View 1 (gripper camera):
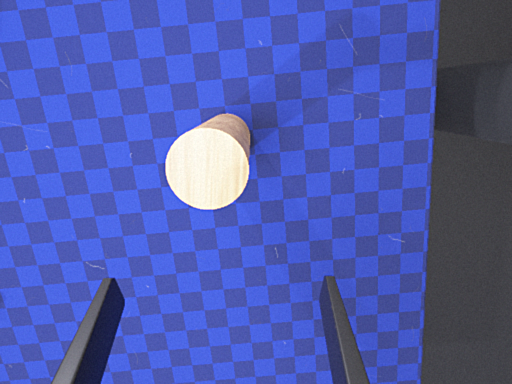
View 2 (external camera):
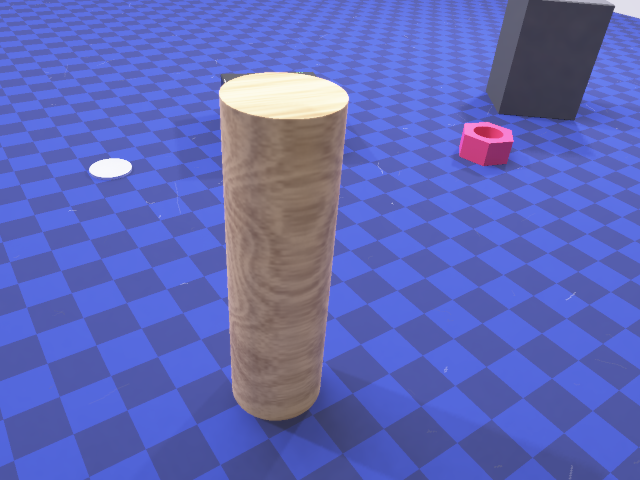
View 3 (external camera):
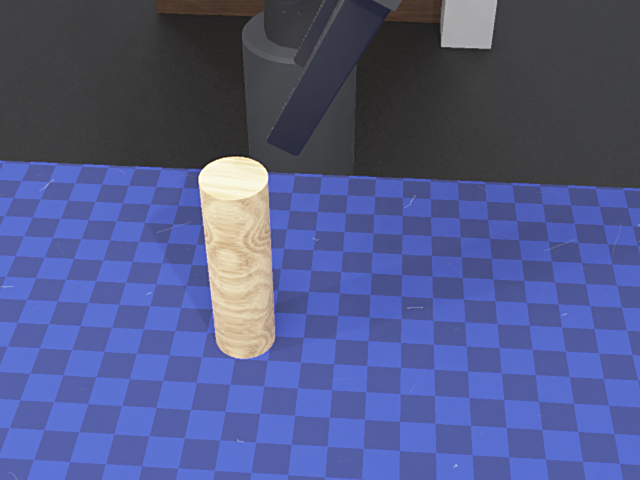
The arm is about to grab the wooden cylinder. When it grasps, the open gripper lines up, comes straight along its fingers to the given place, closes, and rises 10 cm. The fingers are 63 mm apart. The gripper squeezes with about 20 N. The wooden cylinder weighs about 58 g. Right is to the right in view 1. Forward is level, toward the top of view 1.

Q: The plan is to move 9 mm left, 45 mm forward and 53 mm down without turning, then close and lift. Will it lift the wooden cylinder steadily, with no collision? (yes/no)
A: yes

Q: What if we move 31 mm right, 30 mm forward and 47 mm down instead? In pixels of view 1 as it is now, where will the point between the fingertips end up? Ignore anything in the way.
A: (301, 164)

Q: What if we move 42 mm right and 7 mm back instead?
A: (352, 306)

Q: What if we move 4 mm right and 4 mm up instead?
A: (234, 294)

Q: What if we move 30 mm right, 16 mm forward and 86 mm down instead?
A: (288, 176)

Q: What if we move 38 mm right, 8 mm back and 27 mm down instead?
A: (324, 267)

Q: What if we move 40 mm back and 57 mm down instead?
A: (233, 296)

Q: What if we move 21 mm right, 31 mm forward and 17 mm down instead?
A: (283, 179)
